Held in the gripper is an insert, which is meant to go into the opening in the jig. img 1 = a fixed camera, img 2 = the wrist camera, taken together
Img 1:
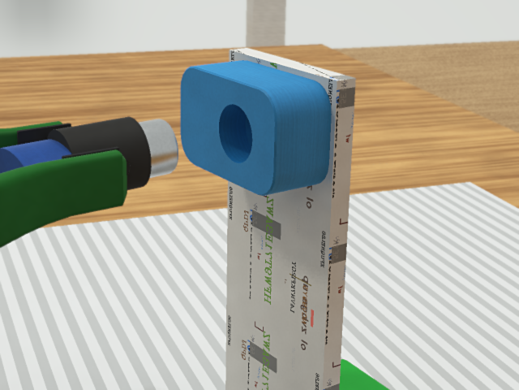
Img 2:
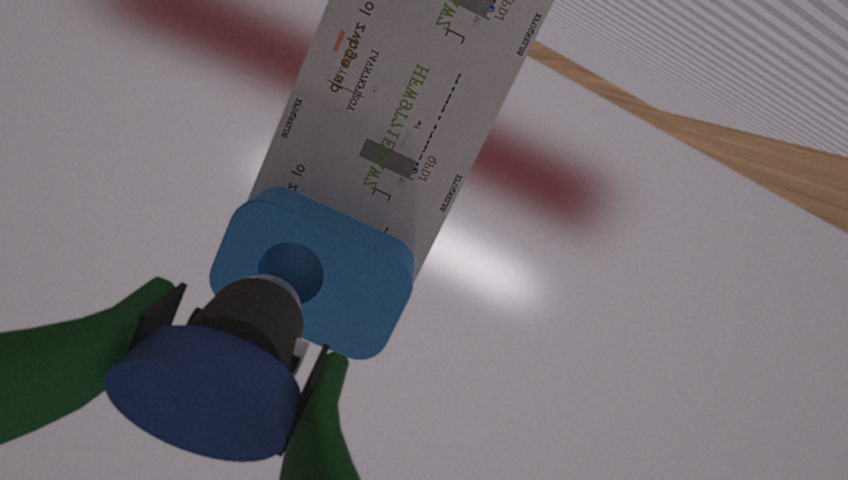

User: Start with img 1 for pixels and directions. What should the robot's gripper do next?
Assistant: It's lined up and straight, so slide it straight in.
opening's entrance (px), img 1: (235, 133)
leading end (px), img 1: (165, 146)
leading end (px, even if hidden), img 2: (266, 307)
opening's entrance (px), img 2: (290, 274)
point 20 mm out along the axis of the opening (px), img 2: (273, 298)
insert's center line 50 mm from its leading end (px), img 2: (196, 411)
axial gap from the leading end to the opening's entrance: 26.7 mm
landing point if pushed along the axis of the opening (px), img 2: (290, 273)
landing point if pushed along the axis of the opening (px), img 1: (235, 134)
